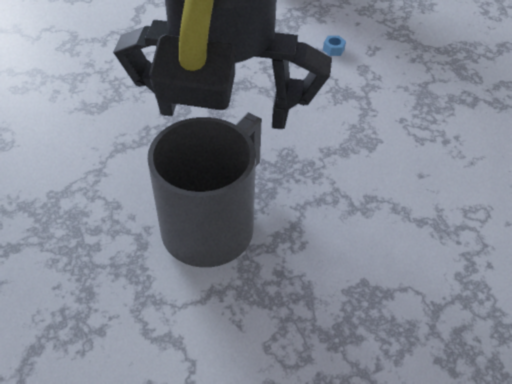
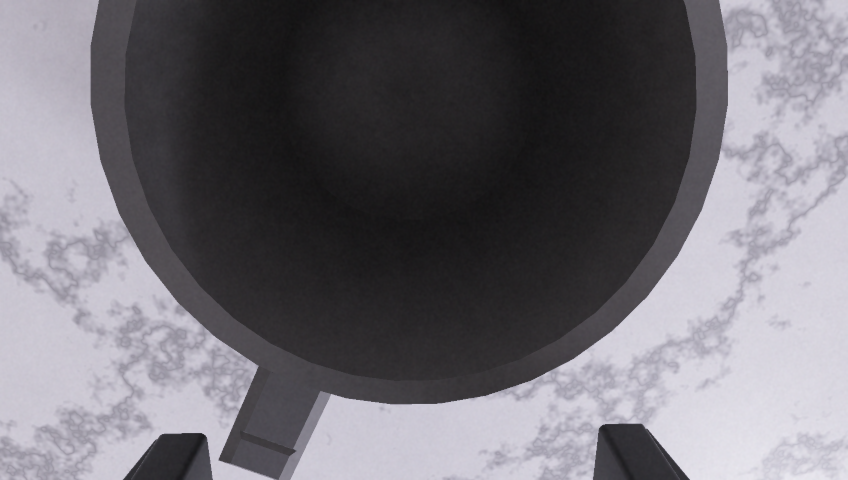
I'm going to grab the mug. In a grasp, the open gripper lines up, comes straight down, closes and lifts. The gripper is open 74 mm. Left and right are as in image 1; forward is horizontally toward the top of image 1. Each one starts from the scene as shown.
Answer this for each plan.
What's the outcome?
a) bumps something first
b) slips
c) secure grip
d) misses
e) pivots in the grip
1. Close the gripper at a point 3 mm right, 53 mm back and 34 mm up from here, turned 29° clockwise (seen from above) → d
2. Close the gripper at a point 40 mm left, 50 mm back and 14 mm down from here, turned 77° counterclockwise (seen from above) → b
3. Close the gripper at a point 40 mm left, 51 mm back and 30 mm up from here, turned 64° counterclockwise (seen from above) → d
